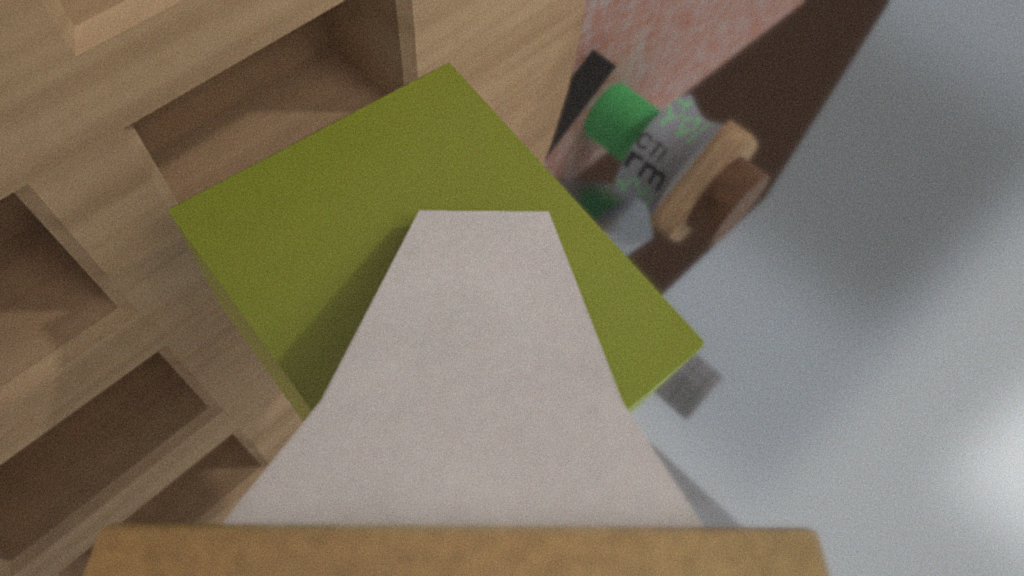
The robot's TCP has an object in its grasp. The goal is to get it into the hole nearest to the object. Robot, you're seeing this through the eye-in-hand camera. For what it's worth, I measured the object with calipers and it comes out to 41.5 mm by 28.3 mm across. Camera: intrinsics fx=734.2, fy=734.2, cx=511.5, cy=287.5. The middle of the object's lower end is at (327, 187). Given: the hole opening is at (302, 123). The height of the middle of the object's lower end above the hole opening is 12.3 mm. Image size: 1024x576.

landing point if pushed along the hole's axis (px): (276, 139)
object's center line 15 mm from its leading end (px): (388, 263)
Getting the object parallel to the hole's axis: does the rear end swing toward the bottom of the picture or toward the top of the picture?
up
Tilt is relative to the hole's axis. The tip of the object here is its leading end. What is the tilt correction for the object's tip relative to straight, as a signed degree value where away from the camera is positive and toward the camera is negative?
+4°
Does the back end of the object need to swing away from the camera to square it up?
No
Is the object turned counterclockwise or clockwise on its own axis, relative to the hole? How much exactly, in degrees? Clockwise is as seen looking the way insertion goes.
clockwise, 1°
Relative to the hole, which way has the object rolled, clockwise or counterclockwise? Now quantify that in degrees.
clockwise, 1°
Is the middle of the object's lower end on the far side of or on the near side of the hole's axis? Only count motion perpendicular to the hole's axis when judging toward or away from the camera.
near side
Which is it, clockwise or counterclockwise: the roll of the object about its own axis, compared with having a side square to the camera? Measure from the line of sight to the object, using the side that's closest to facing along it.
clockwise
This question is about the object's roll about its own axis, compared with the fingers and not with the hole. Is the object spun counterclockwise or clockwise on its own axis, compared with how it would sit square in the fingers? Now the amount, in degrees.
counterclockwise, 5°
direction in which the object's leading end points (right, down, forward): [-0.63, -0.74, 0.24]
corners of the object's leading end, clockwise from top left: (170, 207), (445, 63), (436, 174), (220, 300)
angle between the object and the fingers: 44°
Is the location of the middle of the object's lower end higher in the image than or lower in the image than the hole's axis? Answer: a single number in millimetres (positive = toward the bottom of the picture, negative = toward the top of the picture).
4.4
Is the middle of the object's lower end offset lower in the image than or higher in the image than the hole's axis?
lower
